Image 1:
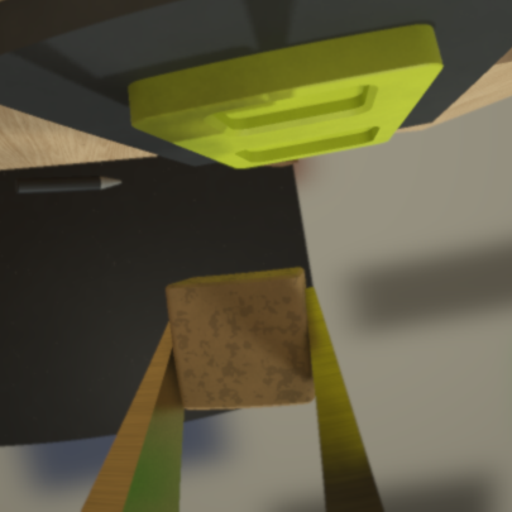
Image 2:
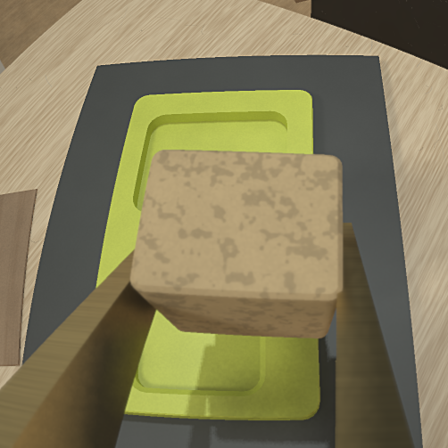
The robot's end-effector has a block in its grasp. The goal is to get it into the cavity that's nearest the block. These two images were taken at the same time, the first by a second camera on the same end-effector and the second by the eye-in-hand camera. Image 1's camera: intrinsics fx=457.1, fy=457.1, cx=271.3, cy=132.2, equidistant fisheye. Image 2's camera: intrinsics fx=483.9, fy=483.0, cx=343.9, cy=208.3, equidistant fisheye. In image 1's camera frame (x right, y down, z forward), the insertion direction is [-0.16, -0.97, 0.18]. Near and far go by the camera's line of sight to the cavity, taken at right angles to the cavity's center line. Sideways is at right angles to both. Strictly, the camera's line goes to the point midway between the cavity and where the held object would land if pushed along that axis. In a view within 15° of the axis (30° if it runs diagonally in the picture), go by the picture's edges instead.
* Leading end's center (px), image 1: (238, 276)
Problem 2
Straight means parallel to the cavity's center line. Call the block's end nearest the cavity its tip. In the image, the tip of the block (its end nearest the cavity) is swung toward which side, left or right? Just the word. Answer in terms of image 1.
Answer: right
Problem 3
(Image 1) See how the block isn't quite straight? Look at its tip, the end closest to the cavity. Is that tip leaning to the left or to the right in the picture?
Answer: Right
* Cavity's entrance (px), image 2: (195, 338)
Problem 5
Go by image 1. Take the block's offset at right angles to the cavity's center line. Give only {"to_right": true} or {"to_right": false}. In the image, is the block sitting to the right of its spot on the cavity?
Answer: {"to_right": false}
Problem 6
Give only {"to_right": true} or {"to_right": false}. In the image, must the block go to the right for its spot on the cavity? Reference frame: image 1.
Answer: {"to_right": true}
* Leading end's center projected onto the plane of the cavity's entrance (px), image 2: (268, 326)
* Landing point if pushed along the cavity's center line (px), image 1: (216, 132)
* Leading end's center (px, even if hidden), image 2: (253, 279)
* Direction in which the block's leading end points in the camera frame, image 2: [-0.10, 0.44, 0.89]
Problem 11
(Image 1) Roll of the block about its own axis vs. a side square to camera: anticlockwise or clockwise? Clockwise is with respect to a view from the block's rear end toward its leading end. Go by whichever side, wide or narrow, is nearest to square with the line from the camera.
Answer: Anticlockwise
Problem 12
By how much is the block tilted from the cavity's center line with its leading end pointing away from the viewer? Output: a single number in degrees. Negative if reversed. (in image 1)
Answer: 3.1
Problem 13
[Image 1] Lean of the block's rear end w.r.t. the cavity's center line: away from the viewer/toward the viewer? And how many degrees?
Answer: Toward, 3.1°
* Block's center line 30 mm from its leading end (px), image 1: (250, 367)
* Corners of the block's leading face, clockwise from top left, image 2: (189, 226), (325, 232), (324, 335), (178, 328)
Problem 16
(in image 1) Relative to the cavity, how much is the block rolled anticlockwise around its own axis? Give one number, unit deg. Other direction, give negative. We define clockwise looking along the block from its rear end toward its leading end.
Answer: -2.3
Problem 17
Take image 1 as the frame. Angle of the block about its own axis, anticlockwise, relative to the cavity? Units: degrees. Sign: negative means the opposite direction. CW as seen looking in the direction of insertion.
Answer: -2.3
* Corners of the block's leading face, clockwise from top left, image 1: (166, 285), (193, 277), (300, 266), (295, 274)
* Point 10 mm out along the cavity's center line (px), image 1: (300, 146)
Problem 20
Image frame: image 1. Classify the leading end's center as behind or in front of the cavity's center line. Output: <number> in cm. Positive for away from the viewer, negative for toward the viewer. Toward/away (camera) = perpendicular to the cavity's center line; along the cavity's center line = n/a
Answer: 0.82
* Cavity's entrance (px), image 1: (294, 114)
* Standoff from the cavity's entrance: 4.64 cm
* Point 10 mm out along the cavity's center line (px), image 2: (189, 330)
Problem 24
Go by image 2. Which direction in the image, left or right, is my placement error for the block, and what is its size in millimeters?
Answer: Right, 24.3 mm
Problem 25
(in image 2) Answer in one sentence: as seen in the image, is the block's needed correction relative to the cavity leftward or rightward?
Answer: Its needed correction is leftward.
